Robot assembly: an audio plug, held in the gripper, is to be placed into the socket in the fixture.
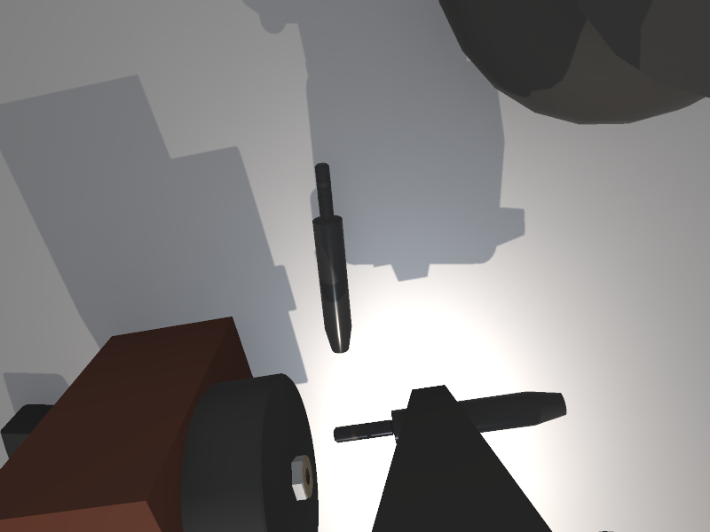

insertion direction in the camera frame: [-0.98, 0.17, 0.10]
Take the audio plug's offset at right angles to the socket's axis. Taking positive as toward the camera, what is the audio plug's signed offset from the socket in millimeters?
+4.8 mm
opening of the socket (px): (307, 476)
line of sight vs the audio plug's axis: 80 deg
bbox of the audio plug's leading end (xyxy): [333, 429, 335, 440]
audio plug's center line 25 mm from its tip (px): (441, 420)
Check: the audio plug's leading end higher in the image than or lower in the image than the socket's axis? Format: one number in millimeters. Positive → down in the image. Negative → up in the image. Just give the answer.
-8.2
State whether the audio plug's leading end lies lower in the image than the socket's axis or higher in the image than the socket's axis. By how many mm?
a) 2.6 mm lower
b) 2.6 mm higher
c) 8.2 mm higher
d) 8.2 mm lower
c
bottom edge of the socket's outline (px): (308, 485)
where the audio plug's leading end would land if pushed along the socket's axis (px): (299, 440)
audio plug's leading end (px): (334, 435)
